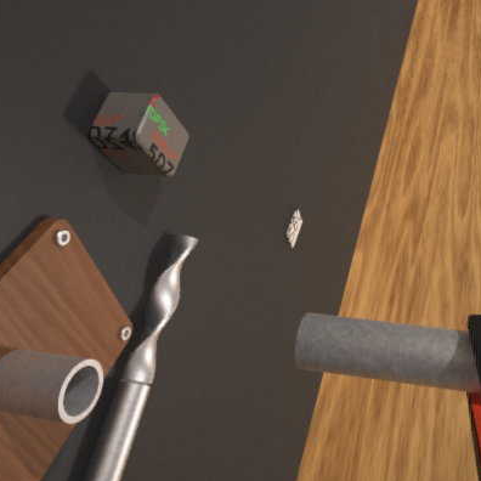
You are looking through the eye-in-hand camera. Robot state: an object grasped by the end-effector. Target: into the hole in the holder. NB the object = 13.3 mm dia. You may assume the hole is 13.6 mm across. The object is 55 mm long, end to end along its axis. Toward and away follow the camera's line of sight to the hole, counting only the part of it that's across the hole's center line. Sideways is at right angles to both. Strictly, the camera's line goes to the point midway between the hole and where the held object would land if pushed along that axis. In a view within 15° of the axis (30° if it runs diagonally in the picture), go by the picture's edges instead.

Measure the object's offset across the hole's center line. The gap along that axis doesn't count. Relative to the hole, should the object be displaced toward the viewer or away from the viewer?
Away from the viewer
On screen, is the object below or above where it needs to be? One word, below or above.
above
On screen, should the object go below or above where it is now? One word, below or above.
below
